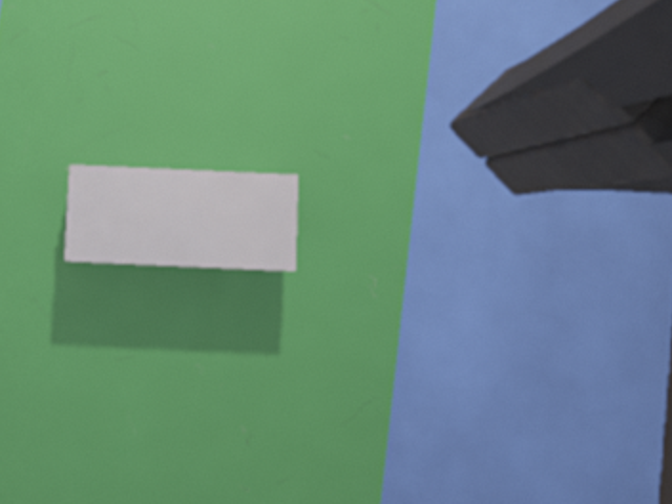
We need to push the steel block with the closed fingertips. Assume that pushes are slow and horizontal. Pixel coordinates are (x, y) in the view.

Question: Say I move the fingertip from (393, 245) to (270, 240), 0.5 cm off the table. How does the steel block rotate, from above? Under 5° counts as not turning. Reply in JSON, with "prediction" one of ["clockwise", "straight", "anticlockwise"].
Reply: {"prediction": "straight"}
